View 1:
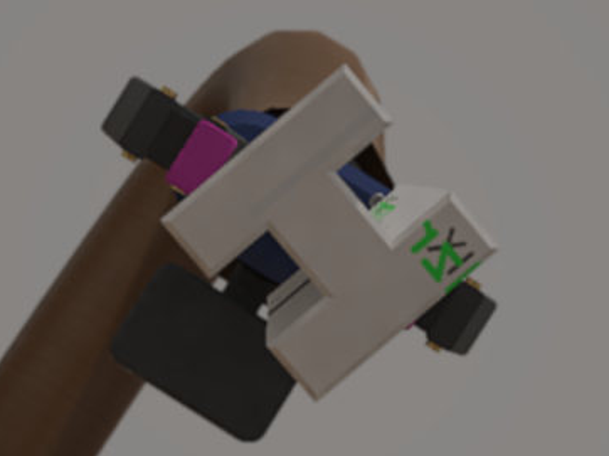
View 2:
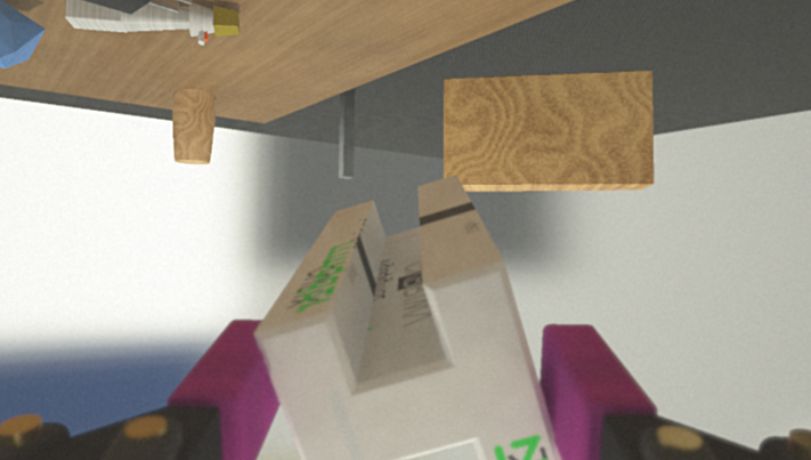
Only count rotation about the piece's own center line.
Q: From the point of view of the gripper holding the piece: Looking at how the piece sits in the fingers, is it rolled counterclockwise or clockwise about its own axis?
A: counterclockwise
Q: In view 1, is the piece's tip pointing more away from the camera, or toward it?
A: toward
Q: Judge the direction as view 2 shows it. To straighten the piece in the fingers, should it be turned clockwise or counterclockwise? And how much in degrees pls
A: clockwise, 18°
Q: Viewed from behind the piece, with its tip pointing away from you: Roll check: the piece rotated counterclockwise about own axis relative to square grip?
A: yes
